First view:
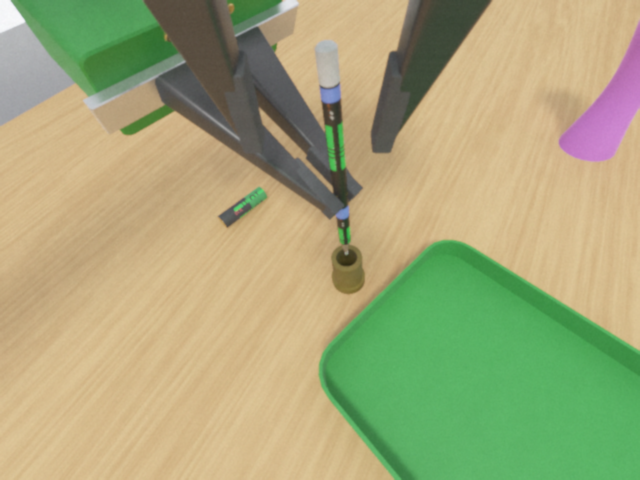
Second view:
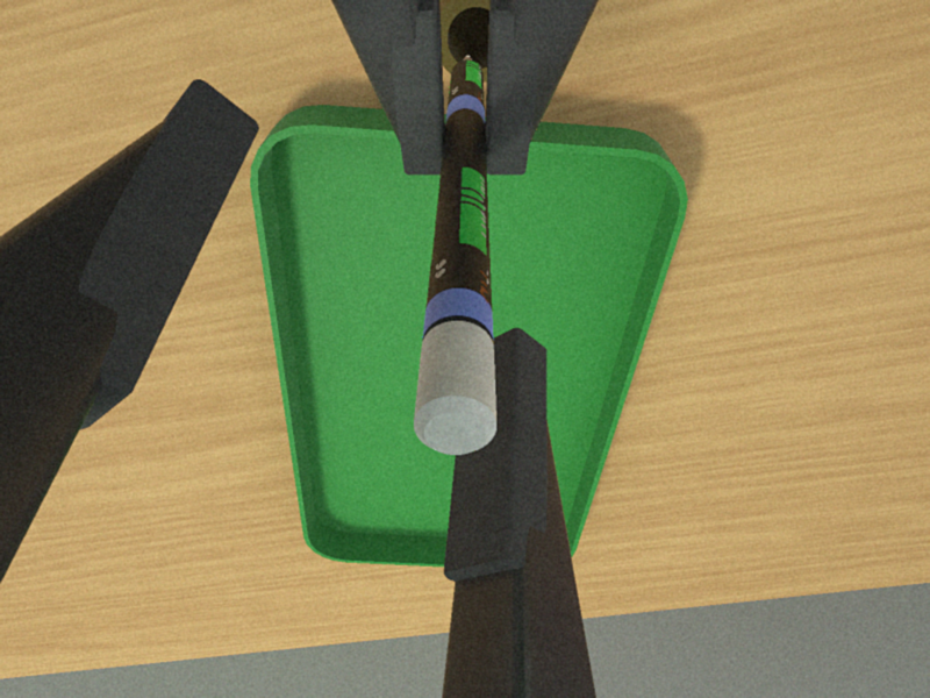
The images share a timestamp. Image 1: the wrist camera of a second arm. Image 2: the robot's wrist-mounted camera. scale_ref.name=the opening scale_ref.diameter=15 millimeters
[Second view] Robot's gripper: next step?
It's lined up and straight, so push it straight in.
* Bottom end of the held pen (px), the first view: (346, 254)
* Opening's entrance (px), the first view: (346, 257)
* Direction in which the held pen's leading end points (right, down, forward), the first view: [0.13, 0.57, 0.81]
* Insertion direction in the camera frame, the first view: [0.13, 0.58, 0.81]
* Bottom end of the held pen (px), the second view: (467, 57)
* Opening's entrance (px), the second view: (476, 39)
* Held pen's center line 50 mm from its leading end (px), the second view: (465, 125)
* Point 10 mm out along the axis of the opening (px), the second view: (476, 48)
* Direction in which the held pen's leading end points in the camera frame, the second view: [0.01, -0.63, 0.78]
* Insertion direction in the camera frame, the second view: [0.01, -0.63, 0.78]
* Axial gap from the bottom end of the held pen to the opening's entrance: 8.7 mm
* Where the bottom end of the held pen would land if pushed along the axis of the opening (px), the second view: (467, 48)
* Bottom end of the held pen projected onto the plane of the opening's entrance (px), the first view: (347, 261)
